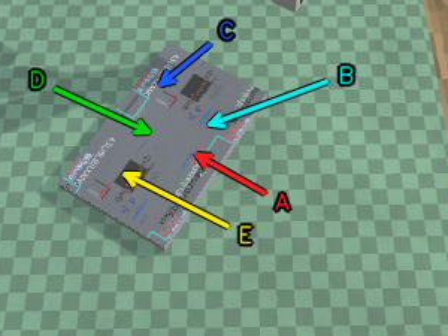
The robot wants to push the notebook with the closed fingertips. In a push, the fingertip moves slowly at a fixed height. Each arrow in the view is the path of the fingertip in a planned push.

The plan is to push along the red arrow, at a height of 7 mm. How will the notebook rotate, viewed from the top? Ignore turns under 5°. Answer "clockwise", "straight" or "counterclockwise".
straight
